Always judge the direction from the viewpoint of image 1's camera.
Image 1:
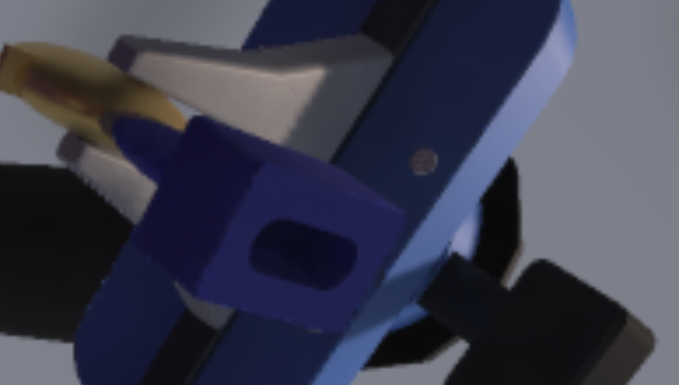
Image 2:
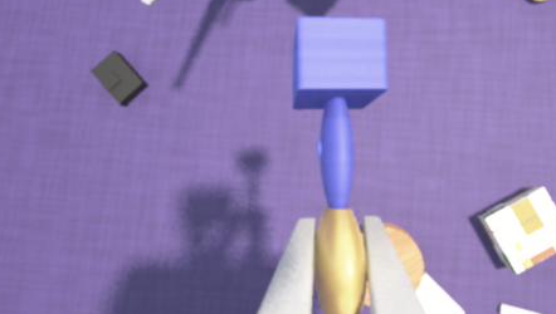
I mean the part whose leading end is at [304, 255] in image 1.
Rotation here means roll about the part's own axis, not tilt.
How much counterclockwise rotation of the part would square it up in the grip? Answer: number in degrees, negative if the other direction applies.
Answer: -7
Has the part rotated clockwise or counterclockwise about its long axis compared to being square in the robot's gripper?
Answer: counterclockwise
